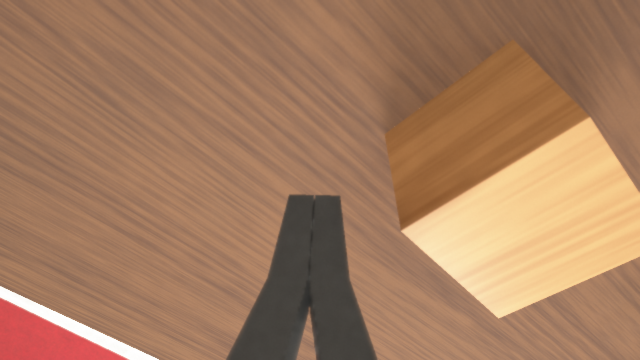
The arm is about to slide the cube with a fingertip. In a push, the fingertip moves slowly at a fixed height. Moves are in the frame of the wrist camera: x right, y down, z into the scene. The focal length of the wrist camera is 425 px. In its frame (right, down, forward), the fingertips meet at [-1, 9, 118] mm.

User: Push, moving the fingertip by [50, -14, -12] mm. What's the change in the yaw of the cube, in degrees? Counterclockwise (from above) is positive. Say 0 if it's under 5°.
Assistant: -29

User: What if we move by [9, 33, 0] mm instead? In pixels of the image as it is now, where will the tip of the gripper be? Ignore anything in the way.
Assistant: [348, 330]

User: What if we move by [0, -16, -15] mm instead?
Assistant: [314, 148]

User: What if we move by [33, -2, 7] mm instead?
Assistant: [426, 201]

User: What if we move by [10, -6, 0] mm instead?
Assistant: [351, 190]

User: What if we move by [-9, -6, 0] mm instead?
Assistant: [283, 188]

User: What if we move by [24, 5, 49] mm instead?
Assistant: [378, 214]
